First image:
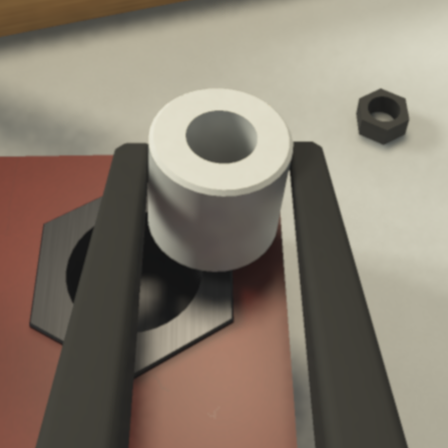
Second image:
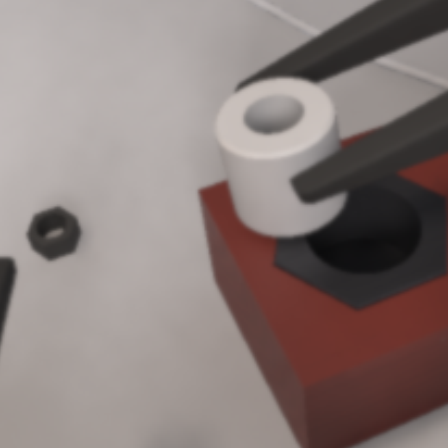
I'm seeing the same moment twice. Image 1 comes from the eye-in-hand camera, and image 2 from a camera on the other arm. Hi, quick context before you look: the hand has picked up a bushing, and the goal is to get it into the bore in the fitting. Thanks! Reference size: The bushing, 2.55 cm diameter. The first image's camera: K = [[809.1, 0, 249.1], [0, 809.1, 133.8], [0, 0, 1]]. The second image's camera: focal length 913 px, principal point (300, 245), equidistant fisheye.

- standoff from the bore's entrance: 1 mm
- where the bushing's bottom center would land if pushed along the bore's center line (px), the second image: (290, 198)
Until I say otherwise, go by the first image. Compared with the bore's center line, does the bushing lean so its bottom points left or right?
left
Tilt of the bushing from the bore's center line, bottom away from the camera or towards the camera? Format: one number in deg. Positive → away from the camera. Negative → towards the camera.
-4
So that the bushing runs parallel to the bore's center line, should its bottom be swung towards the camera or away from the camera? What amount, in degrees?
away, 4 deg
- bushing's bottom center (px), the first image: (213, 216)
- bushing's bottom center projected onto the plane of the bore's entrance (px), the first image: (213, 220)
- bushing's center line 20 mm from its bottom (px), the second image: (276, 126)
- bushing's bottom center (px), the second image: (290, 194)
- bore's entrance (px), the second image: (363, 227)
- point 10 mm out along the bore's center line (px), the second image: (363, 196)
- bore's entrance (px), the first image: (134, 269)
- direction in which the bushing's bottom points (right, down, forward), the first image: [-0.10, 0.67, 0.73]
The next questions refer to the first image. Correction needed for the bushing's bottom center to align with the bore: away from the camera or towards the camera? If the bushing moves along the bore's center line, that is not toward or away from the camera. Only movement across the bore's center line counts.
towards
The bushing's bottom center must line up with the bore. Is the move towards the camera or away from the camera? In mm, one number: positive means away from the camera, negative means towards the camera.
-9
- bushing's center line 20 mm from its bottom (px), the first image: (220, 149)
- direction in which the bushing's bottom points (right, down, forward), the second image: [0.14, 0.66, 0.74]
